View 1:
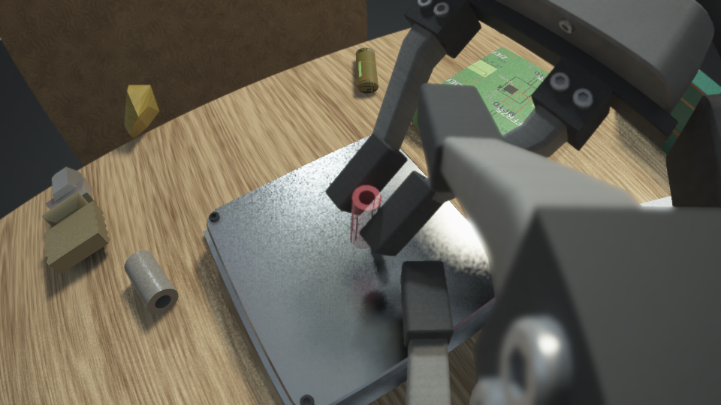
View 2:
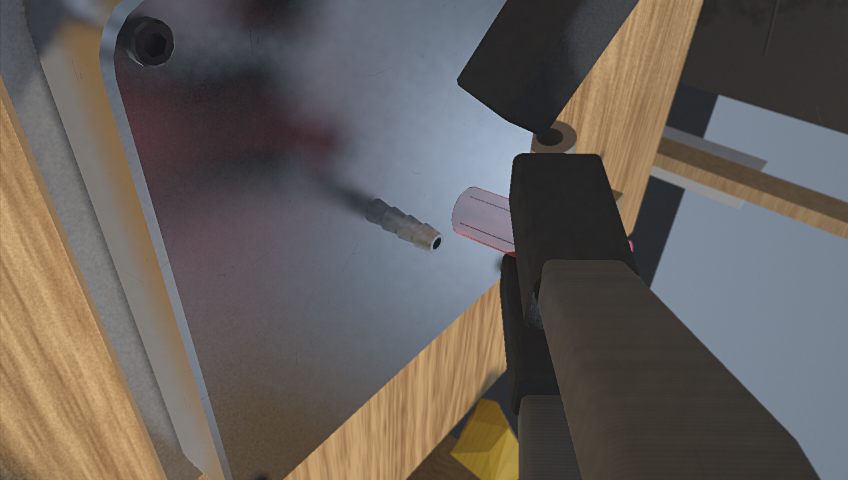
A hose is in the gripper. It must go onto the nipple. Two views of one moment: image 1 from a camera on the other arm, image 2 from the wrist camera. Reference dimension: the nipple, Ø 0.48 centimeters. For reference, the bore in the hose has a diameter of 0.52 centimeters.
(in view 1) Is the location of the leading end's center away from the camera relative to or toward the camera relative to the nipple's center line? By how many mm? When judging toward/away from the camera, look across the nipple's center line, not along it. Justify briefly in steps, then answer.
View 1: leading end at (362, 238), nipple at (373, 223)
View 2: leading end at (466, 210), nipple at (436, 243)
Let g be the gap along the axis, d the offset away from view 1's camera, and s the offset to the right in view 1
s ≈ -4.5 mm
In view 1 it looks -5.5 mm out along the axis: 0.54 g + 0.84 d + 0.02 s = -5.5
In view 2 it looks 1.8 mm out along the axis: 0.89 g + 0.11 d - 0.44 s = 1.8
Solving: g = 0.6 mm, d = -6.9 mm
Answer: 6.9 mm toward
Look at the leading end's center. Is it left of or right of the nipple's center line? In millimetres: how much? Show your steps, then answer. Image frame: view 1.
Leading end at (362, 238), nipple at (373, 223)
Gap along the axis ≈ 0.6 mm
Pushed straight on, it lands at (362, 239)
Its miss has a component of 12.0 px left
Scale that way ≈ 2.64 px/mm
Offset = 12.0 / 2.64 = 4.5 mm
Answer: 4.5 mm left
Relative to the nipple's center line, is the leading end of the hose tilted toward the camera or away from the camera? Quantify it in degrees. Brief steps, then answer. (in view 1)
If it were straight, the hose would be seen about 31° from end-on
It's seen about 25° from end-on
Its rear end leans 31 - 25 = 6° toward the camera, so its leading end points away from the camera
Answer: 6° away
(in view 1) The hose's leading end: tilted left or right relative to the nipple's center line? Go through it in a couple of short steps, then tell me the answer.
Leading end at (362, 238)
20 mm back along its center line: (365, 212)
If it were straight, that would be at (360, 207)
The difference has a component of 4.6 px right
At about 3.04 px/mm, that's 4.6 / 3.04 = 1.5 mm
Its rear end leans asin(1.5 / 20) = 4° that way, so its leading end points left
Answer: Left
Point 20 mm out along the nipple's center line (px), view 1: (373, 192)
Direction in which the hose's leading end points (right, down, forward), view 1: [-0.04, 0.50, 0.87]
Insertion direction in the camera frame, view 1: [0.03, 0.57, 0.82]
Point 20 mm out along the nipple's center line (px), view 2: (534, 295)
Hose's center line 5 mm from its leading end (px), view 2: (489, 218)
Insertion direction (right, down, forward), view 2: [-0.78, -0.42, 0.47]
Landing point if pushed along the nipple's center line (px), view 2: (463, 208)
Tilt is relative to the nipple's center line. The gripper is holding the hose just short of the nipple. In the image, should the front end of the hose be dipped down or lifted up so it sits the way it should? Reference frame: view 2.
up
